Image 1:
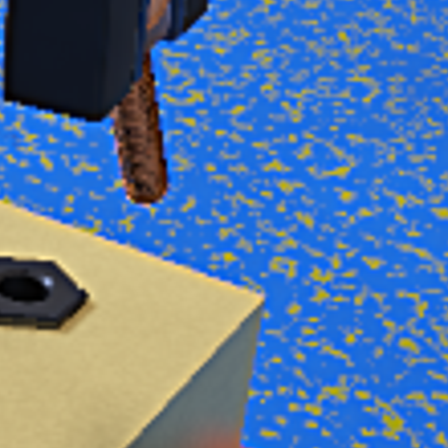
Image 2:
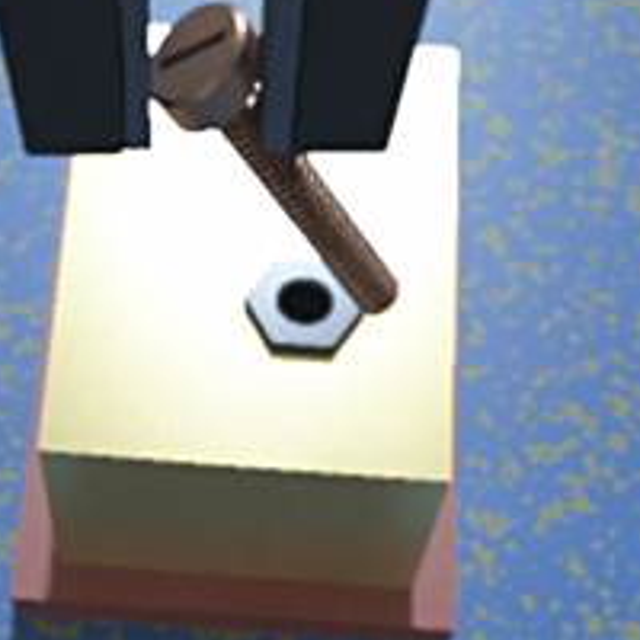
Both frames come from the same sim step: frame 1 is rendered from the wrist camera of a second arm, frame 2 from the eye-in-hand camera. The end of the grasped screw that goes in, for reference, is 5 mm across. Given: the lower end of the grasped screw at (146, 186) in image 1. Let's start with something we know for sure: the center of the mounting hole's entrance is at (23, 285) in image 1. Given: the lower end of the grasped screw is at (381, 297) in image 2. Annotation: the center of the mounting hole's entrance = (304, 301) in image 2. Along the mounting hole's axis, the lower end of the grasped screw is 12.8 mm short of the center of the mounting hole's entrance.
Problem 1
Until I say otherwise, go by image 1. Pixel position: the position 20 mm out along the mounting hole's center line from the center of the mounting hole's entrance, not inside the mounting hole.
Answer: (40, 122)

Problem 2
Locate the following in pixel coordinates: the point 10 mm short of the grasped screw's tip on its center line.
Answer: (138, 137)

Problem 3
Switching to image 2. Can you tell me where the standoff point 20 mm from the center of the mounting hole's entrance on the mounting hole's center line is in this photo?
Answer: (323, 160)

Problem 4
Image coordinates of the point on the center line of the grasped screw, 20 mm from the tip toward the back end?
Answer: (285, 171)

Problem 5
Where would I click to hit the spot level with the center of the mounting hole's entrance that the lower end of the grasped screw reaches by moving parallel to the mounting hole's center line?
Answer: (364, 377)

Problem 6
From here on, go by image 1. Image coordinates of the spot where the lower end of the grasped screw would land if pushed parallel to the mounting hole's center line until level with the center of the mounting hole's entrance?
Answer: (132, 288)

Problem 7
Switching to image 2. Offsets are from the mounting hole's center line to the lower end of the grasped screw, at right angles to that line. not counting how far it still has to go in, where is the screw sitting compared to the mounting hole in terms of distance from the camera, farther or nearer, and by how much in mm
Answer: nearer, 9.0 mm

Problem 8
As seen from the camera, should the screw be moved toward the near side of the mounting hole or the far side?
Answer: far

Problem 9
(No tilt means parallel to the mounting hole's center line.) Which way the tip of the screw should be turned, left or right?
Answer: It should be turned to the left.

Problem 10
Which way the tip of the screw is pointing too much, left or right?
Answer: It points too much to the right.

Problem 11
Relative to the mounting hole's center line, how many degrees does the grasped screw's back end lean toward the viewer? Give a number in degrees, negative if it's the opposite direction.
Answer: 9

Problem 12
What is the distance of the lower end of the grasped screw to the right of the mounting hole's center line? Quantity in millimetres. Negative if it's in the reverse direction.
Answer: 8.1

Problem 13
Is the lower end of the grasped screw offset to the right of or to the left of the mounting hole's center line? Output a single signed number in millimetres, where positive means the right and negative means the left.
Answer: 8.1
